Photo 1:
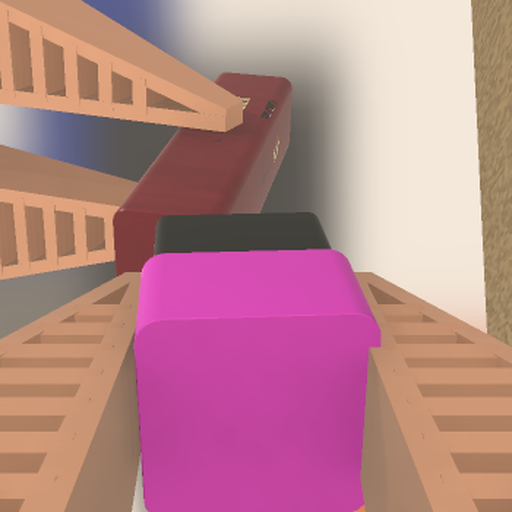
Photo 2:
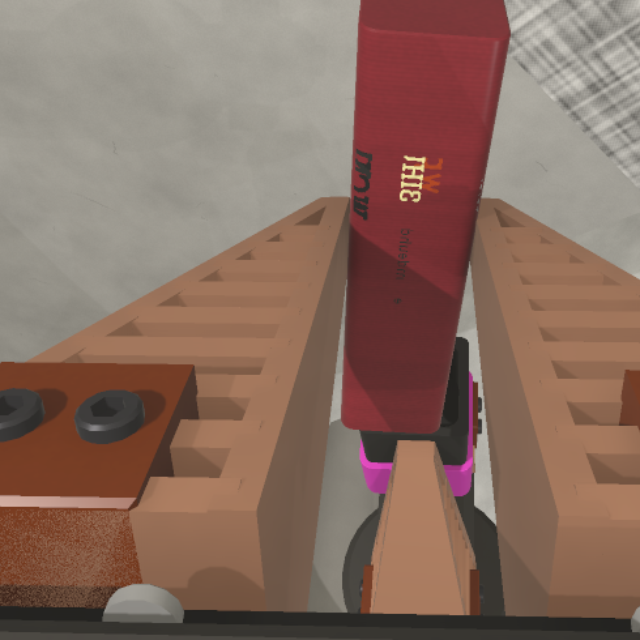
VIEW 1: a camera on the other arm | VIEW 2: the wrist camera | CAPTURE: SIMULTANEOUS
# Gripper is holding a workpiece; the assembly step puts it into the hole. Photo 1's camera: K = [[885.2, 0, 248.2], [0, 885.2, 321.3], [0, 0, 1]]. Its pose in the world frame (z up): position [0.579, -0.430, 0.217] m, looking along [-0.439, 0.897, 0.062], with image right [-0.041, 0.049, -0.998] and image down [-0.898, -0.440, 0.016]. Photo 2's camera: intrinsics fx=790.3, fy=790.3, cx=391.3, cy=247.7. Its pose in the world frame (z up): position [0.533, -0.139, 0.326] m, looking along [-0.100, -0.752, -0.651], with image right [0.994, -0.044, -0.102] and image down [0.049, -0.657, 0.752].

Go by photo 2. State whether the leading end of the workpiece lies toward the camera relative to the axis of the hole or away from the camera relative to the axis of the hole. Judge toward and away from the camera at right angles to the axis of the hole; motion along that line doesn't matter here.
toward

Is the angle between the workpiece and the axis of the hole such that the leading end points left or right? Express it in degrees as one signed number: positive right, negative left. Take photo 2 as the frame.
-8

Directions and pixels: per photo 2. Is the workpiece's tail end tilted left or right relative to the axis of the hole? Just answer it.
right

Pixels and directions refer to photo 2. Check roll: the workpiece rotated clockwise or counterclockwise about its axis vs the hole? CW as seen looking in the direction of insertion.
counterclockwise

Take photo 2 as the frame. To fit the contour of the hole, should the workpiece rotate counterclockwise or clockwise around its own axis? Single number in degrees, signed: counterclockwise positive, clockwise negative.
-2

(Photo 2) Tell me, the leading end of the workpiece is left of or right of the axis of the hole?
left

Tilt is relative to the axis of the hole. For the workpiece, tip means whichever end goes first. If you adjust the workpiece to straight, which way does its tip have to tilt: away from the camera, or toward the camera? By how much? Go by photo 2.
Away from the camera, 14 degrees

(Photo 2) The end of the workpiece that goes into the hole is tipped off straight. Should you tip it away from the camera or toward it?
away

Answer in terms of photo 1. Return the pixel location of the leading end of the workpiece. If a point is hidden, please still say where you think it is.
(166, 263)

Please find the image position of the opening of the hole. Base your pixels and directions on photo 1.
(238, 289)

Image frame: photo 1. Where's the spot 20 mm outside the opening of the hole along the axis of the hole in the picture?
(232, 244)

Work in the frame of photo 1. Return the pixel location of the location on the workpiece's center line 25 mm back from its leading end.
(199, 206)

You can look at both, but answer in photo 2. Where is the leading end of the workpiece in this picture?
(391, 392)

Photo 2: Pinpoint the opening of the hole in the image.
(415, 383)

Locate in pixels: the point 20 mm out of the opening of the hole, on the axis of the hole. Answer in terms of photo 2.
(412, 344)

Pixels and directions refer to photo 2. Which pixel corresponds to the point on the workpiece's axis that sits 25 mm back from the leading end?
(400, 307)

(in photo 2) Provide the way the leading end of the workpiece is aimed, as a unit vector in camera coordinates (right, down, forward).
[-0.07, 0.75, 0.65]

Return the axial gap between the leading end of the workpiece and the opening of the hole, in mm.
21 mm

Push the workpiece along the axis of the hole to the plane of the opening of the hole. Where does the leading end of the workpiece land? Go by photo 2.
(396, 431)

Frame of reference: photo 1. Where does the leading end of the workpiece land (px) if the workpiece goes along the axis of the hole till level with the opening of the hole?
(164, 313)

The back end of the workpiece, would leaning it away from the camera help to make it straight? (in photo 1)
Yes

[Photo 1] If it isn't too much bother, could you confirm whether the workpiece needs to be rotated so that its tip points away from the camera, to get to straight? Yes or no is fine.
No
